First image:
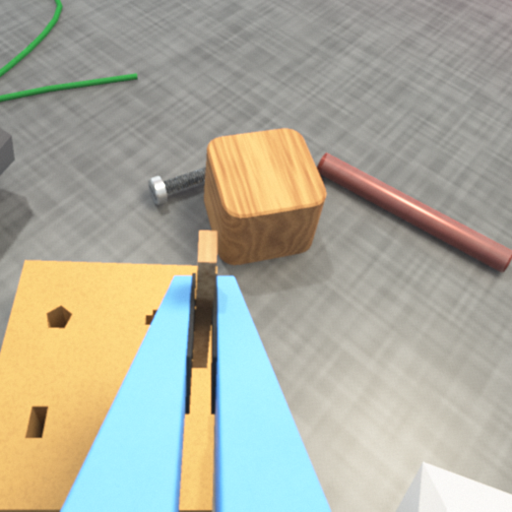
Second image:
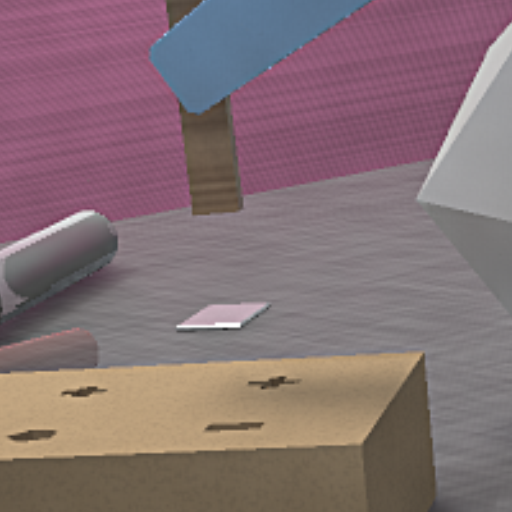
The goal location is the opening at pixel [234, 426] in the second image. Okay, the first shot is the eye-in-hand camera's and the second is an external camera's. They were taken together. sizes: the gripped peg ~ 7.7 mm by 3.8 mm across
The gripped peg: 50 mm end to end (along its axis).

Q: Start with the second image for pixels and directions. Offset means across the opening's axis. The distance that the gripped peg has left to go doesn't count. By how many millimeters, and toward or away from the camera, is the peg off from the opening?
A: 44.9 mm away from the camera.
